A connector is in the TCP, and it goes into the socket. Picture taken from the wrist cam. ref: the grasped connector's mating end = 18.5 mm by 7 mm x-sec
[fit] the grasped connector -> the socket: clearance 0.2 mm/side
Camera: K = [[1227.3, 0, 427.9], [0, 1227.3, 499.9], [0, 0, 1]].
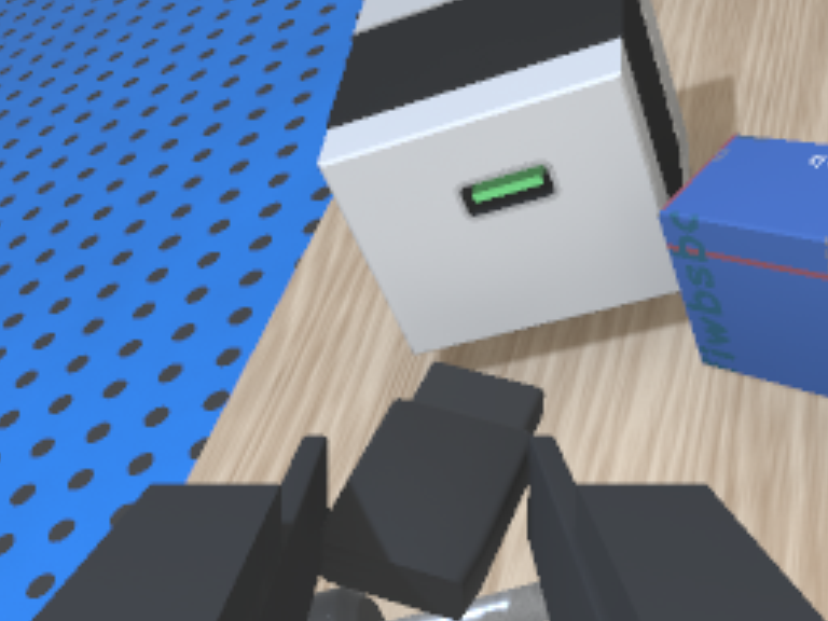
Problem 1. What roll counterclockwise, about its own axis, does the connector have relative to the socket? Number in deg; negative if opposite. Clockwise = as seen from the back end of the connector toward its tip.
-22
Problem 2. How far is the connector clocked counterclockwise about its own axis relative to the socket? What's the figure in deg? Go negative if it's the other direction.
-22
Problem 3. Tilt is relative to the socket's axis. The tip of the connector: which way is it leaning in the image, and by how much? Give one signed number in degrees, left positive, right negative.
-15°
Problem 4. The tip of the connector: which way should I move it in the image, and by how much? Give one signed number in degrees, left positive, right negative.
15°
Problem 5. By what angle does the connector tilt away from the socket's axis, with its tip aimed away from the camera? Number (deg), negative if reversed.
-3
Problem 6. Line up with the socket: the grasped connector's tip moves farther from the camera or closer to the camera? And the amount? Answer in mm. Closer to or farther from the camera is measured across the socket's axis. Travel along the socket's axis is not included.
farther, 12.5 mm
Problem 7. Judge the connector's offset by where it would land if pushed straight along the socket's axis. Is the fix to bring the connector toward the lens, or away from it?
Away from the lens, 12.5 mm.
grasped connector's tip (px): (487, 389)
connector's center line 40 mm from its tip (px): (390, 579)
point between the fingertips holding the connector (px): (428, 486)
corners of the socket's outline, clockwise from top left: (458, 188), (545, 163), (556, 194), (470, 217)
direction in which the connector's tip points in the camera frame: [0.36, -0.70, 0.61]
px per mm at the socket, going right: 4.9
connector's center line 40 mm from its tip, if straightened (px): (464, 586)
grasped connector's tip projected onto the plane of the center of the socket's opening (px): (516, 136)
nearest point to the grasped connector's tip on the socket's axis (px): (477, 446)
